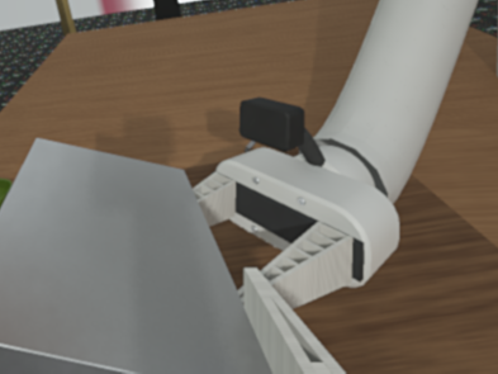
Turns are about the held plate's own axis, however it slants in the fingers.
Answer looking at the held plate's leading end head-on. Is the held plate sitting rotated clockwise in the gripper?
No
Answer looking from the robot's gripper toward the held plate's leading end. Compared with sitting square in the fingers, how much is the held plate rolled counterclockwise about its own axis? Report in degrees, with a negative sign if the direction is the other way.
-13
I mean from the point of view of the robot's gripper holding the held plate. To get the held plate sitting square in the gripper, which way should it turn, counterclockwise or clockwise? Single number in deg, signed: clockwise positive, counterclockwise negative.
-13
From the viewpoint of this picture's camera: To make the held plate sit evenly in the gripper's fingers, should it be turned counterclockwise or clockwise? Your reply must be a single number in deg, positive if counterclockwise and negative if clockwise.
13
